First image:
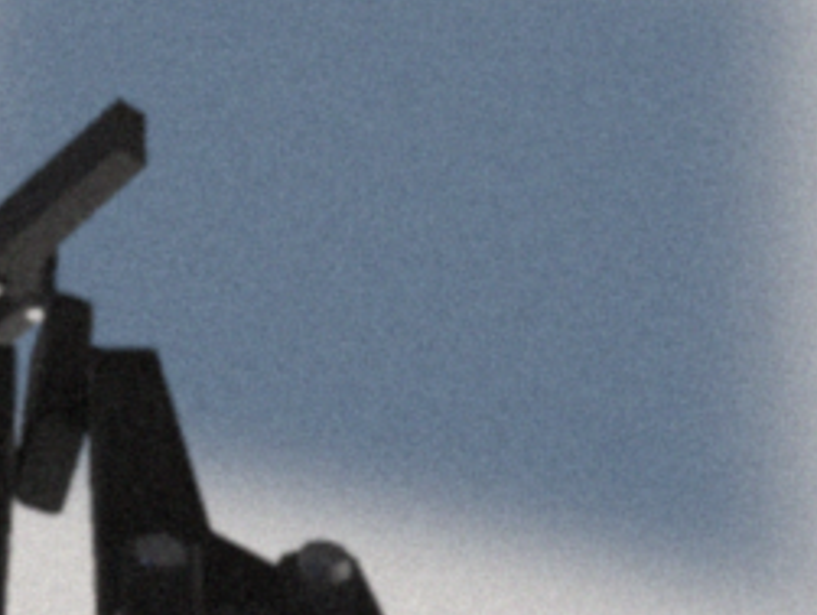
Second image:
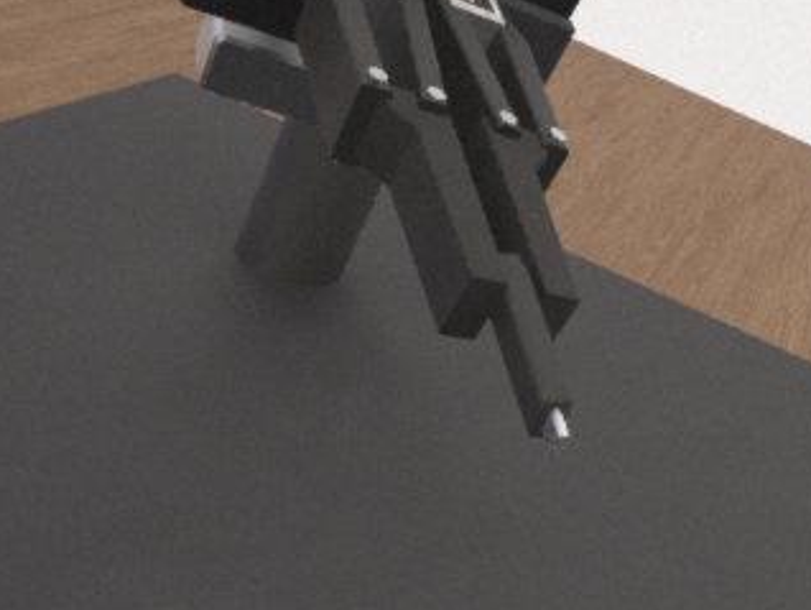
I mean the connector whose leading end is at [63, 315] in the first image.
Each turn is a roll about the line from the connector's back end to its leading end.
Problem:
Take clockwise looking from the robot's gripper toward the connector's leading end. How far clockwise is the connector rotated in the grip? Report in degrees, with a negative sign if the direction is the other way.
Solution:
+16
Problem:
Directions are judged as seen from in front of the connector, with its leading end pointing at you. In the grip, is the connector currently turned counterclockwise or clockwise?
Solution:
Counterclockwise
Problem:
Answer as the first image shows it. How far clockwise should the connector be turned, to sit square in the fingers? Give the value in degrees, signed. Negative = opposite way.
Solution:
-16
